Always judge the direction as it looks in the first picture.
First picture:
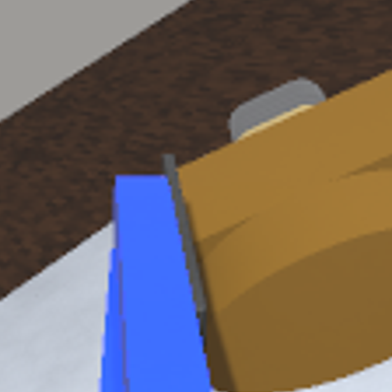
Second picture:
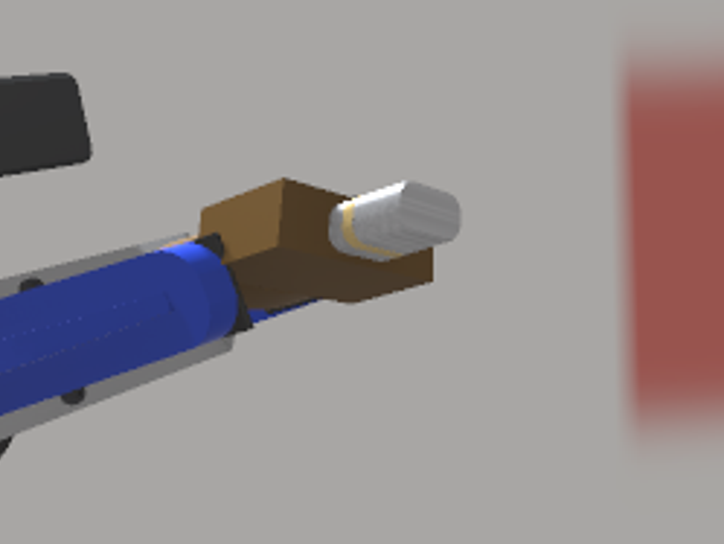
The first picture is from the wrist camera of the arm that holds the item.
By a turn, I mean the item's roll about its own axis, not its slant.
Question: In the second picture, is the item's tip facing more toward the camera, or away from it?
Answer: toward
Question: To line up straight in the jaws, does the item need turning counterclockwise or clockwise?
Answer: clockwise
